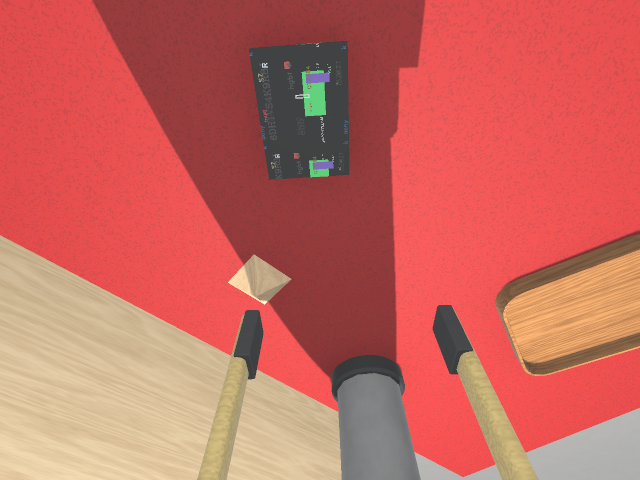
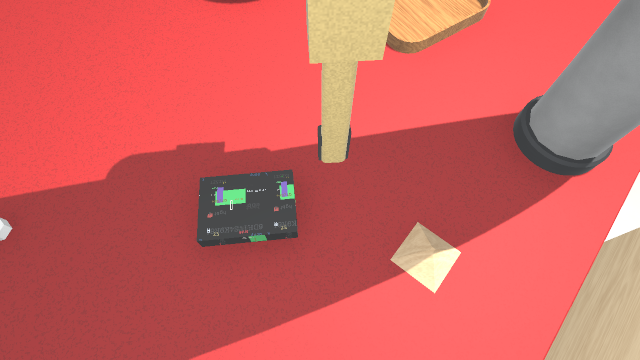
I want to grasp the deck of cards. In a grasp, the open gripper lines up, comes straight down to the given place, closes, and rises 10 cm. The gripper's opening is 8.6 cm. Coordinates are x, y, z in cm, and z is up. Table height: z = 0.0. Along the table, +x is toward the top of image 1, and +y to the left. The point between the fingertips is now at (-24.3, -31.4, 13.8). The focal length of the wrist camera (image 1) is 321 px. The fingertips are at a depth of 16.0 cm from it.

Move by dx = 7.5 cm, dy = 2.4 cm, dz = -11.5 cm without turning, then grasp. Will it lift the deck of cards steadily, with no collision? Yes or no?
No
